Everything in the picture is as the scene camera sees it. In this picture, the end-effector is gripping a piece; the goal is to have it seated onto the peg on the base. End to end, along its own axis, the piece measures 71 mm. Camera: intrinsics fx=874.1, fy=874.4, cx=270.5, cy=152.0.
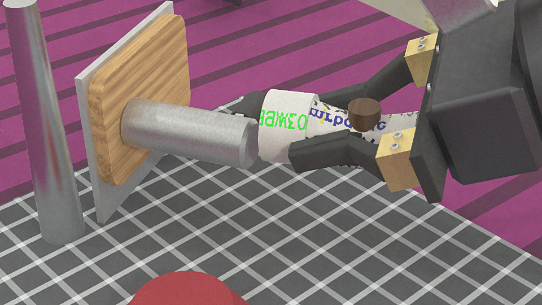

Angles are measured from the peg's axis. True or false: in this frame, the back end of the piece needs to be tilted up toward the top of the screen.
False

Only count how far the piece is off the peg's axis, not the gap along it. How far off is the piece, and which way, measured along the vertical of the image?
10.9 mm toward the top

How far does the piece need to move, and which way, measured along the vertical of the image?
10.9 mm toward the bottom

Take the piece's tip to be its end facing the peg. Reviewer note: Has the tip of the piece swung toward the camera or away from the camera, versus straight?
The tip has swung 5° toward the camera.

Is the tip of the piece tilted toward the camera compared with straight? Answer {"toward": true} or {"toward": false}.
{"toward": true}

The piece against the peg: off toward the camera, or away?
toward the camera

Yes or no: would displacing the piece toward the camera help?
No
